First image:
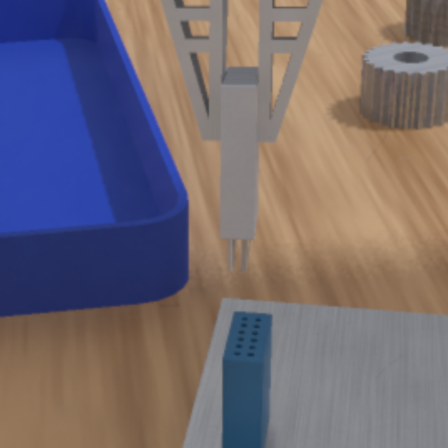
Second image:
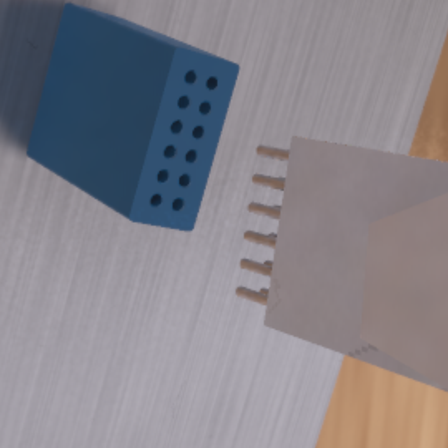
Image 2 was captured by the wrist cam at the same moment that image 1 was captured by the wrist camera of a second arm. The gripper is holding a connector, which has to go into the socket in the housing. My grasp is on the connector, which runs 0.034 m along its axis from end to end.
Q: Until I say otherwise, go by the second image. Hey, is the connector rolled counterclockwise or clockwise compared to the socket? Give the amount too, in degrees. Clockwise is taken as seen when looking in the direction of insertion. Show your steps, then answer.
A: Across its leading end, its midline runs from (251, 292) to (272, 152)
Matched to the socket, that would run from (247, 291) to (276, 153)
So it's rolled about 4° counterclockwise
=> counterclockwise, 4°
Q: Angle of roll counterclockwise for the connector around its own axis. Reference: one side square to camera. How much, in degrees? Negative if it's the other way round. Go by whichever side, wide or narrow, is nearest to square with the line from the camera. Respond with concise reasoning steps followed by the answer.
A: Across its leading end, its midline runs from (251, 292) to (272, 152)
Square to the camera, that would run from (244, 291) to (279, 154)
So it's rolled about 7° counterclockwise
=> +7
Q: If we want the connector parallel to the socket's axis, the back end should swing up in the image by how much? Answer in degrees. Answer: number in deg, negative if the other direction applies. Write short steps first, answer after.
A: Leading end at (262, 222)
10 mm back along its center line: (328, 240)
If it were straight, that would be at (325, 257)
The difference has a component of 16.5 px up in the image
At about 11.83 px/mm, that's 16.5 / 11.83 = 1.4 mm
Its back end leans asin(1.4 / 10) = 8° that way, so its leading end points down in the image
=> -8
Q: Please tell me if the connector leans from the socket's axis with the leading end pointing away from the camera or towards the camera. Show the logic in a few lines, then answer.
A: If it were straight, the connector would be seen about 37° from end-on
It's seen about 35° from end-on
Its back end leans 37 - 35 = 2° towards the camera, so its leading end points away from the camera
=> away
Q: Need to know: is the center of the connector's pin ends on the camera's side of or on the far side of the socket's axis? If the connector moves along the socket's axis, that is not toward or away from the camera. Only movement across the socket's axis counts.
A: camera's side
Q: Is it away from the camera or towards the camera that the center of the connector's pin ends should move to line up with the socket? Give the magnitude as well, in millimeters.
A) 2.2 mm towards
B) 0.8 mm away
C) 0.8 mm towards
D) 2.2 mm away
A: B
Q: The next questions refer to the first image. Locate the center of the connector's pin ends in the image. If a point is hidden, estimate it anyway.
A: (238, 259)
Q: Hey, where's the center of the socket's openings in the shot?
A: (248, 335)
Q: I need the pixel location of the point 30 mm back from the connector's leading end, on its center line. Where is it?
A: (241, 99)
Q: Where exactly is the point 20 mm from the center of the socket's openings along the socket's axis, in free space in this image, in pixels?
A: (249, 244)
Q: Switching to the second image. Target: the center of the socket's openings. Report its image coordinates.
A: (184, 142)
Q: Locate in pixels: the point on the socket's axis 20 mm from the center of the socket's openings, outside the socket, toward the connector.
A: (295, 198)
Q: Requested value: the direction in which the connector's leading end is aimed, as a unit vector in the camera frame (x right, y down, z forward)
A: [-0.65, -0.22, 0.73]
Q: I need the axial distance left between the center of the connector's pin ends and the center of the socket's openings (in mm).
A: 18.4 mm
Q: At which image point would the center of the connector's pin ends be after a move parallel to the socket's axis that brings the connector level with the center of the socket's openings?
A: (163, 168)
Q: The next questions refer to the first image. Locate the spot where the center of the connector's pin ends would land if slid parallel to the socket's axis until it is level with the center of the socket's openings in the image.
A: (237, 343)
